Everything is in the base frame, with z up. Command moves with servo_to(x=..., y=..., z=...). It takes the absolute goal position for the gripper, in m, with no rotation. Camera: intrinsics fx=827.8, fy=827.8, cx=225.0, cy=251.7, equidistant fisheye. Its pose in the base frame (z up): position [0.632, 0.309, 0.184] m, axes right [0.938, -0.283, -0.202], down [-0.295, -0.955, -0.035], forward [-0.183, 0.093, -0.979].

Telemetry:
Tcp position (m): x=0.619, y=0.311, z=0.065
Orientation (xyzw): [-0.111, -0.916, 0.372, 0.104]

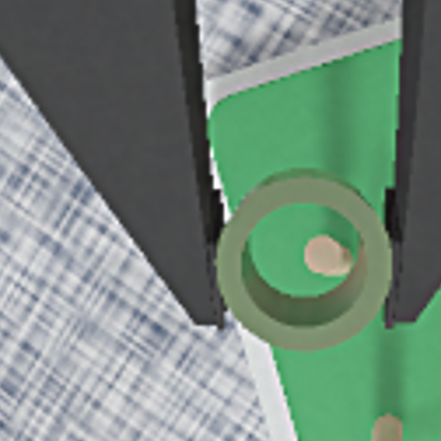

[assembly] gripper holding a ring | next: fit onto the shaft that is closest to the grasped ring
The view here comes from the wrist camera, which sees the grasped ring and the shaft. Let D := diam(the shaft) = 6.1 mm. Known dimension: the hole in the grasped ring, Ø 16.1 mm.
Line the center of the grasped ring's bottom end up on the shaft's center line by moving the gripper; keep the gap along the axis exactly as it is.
servo_to(x=0.620, y=0.309, z=0.065)

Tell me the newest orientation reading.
[-0.111, -0.916, 0.372, 0.104]
